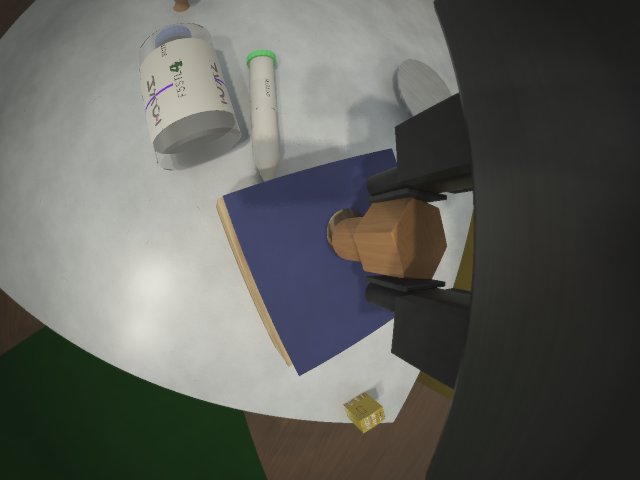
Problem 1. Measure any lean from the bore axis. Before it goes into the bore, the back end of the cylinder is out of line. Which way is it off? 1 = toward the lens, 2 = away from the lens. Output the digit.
2
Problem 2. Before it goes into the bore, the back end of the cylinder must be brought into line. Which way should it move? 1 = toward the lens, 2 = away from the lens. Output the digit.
1
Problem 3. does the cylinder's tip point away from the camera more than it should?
no
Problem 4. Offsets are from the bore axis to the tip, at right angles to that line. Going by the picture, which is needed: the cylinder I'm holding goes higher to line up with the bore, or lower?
higher
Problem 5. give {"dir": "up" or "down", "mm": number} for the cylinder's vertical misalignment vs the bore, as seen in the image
{"dir": "down", "mm": 3.6}
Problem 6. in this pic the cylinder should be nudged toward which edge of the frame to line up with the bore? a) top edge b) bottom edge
a
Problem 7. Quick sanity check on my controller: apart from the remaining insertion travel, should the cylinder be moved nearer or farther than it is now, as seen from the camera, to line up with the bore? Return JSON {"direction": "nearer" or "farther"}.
{"direction": "farther"}
